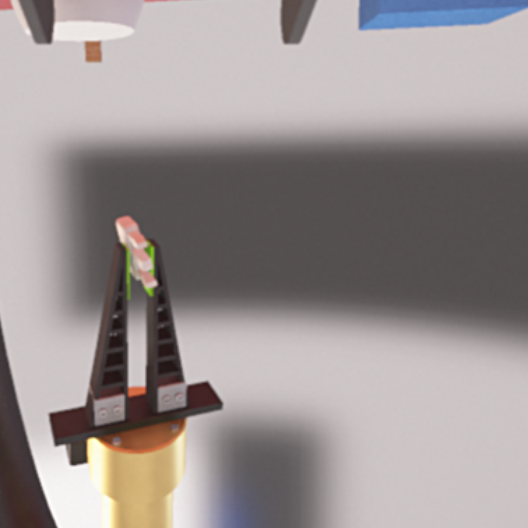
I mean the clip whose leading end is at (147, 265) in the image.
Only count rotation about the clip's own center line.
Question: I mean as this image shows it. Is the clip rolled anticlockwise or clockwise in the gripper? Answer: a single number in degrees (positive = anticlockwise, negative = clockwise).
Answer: 12.7

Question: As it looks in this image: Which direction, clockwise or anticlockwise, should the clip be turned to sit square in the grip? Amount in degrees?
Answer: Clockwise, 12.7 deg

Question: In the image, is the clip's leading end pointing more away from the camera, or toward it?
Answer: Toward
